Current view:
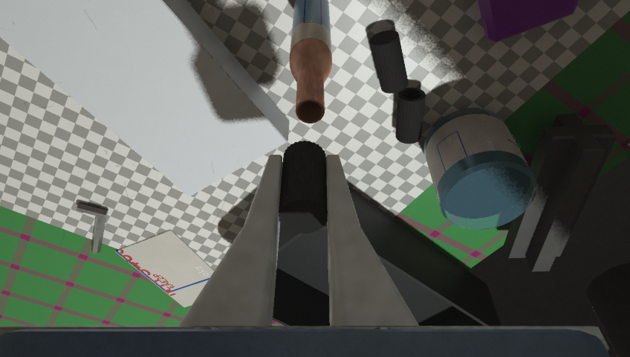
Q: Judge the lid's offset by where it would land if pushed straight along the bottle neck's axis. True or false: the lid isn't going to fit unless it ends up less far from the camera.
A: True
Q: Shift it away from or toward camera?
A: Toward
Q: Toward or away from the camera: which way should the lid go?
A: Toward the camera
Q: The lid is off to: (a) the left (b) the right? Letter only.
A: a
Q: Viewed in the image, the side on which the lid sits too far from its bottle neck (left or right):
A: Left
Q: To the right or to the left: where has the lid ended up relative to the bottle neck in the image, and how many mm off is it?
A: To the left, 1.5 mm
